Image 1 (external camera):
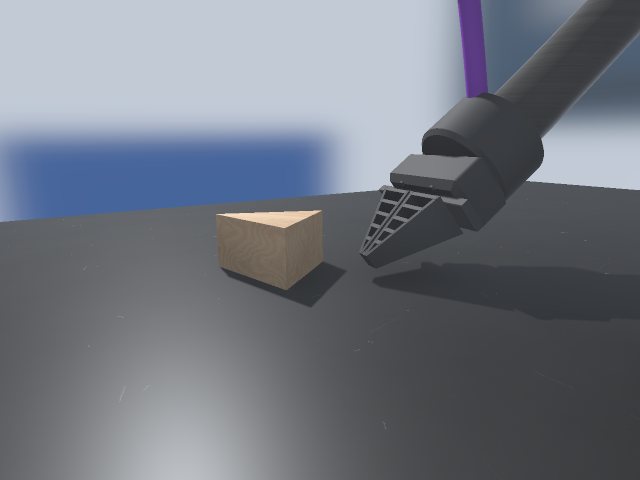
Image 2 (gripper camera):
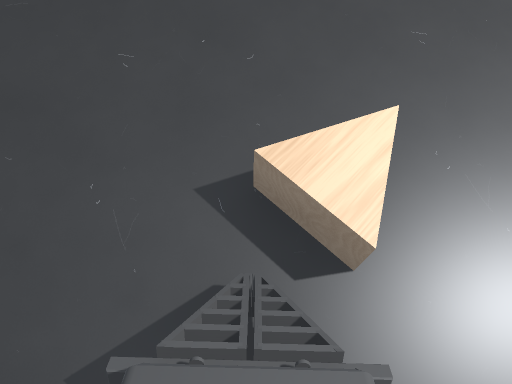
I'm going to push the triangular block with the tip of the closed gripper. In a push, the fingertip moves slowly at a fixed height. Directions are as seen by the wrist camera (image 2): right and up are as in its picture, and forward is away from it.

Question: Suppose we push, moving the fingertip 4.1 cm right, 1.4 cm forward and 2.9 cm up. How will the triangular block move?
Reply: It slides, and turns counterclockwise by about 20° (seen from above).

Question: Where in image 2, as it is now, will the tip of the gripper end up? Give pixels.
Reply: (334, 219)

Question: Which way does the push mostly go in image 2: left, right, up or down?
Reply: right
